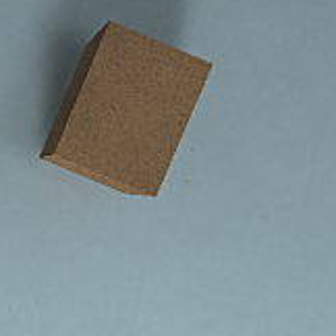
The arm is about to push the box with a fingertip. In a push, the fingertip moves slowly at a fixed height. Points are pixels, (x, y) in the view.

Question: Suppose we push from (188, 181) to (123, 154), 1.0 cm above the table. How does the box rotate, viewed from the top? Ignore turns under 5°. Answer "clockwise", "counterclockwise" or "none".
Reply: clockwise
